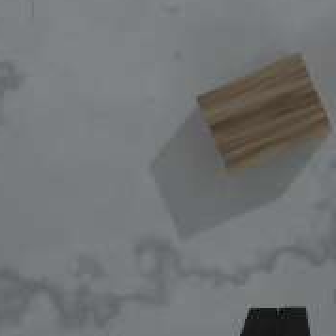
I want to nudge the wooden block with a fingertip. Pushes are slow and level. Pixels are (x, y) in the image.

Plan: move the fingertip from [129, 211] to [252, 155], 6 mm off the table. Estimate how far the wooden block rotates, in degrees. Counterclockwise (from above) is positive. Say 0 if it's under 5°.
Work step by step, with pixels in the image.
In the image, it goes mostly right.
The center of mass is at [266, 113].
The push's line passes below the center of mass.
Pushing right, below the center of mass, turns it counterclockwise.
Answer: 26
